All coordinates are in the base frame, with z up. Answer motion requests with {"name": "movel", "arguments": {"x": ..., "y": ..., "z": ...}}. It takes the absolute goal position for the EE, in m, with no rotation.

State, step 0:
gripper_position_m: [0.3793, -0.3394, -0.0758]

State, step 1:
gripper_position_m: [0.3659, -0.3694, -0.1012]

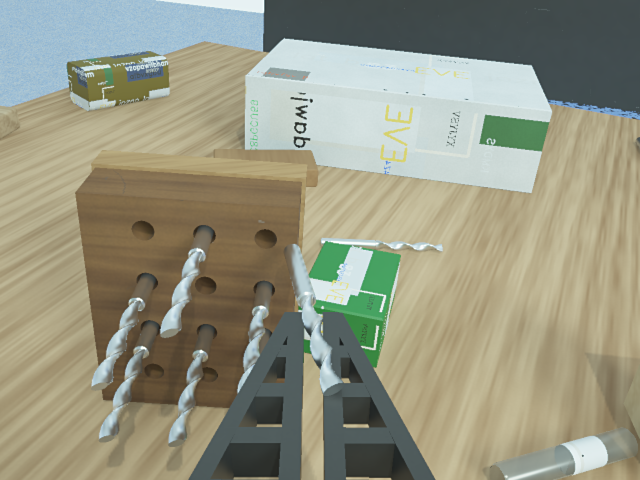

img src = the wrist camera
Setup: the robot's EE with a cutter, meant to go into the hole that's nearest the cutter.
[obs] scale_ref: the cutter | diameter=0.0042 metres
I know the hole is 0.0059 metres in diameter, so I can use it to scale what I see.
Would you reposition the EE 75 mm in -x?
{"name": "movel", "arguments": {"x": 0.2909, "y": -0.3694, "z": -0.1012}}
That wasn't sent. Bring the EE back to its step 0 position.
{"name": "movel", "arguments": {"x": 0.3793, "y": -0.3394, "z": -0.0758}}
